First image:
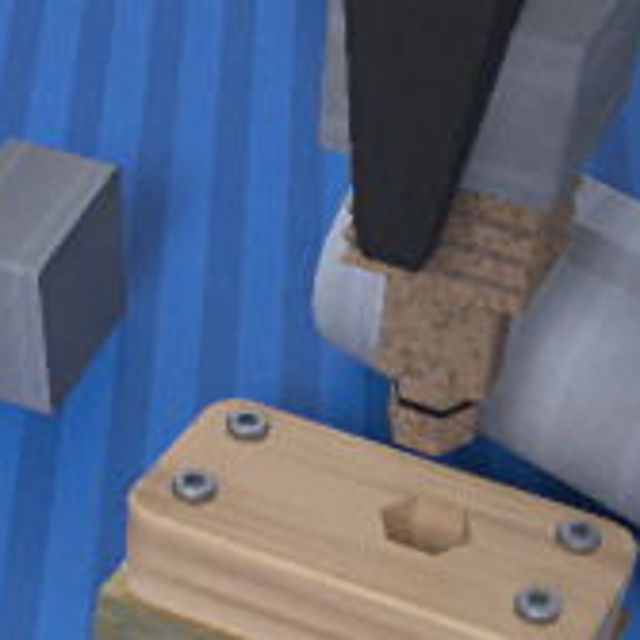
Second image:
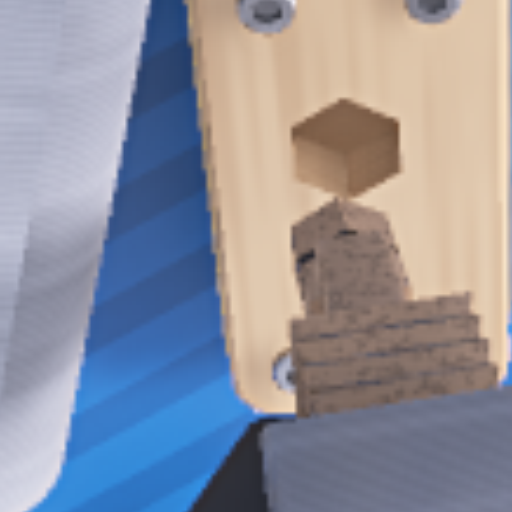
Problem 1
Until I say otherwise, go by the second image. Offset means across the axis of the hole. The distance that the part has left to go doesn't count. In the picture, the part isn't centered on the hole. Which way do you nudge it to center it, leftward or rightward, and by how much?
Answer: Rightward, 1.1 mm

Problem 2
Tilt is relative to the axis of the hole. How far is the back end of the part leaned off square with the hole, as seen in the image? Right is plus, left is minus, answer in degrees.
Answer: 7°

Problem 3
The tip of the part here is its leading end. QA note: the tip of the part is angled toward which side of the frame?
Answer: Left

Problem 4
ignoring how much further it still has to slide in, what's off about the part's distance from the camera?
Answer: it's too far
